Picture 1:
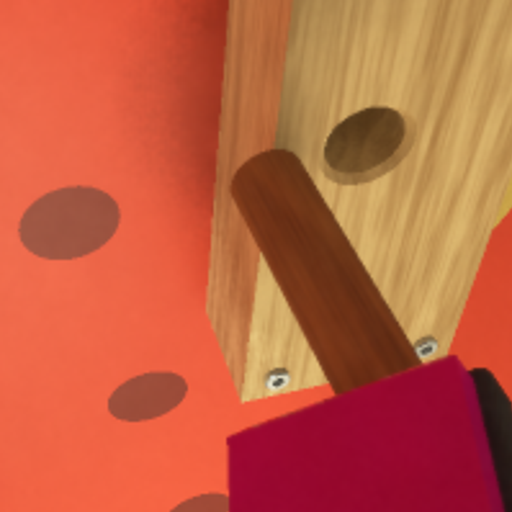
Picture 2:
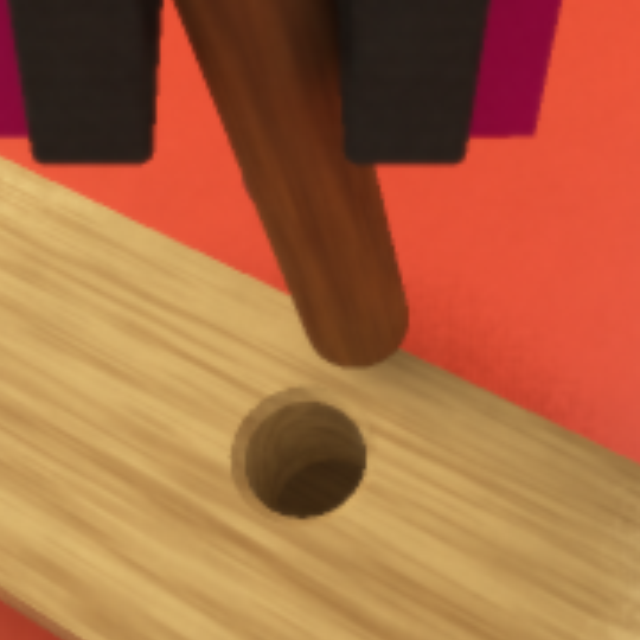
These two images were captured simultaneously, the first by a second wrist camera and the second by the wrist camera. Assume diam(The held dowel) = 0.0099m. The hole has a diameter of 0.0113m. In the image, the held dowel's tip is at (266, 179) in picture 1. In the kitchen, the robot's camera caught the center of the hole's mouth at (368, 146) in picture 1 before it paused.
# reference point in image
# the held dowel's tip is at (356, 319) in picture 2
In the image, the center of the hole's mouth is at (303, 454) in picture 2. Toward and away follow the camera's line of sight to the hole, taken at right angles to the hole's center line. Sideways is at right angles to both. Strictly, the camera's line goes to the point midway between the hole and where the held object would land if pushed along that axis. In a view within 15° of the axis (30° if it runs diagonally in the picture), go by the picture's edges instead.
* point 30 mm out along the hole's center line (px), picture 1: (470, 320)
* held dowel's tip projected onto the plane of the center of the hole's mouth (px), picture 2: (357, 321)
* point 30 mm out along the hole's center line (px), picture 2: (236, 305)
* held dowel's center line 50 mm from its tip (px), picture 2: (258, 7)
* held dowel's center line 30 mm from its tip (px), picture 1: (364, 353)
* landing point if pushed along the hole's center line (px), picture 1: (265, 177)

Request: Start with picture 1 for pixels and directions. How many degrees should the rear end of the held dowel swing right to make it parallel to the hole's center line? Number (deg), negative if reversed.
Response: -3

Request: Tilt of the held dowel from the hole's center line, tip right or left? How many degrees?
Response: left, 3°

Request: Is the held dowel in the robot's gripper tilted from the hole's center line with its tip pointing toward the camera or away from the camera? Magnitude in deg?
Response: 0°

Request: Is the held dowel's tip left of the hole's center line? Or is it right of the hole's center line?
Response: left

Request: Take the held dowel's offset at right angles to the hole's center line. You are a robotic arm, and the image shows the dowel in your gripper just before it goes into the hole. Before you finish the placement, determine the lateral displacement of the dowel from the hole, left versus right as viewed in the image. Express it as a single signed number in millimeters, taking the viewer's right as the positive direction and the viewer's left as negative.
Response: -13 mm
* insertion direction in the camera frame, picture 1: [-0.28, -0.73, 0.62]
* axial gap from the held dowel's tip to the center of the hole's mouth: 0 mm
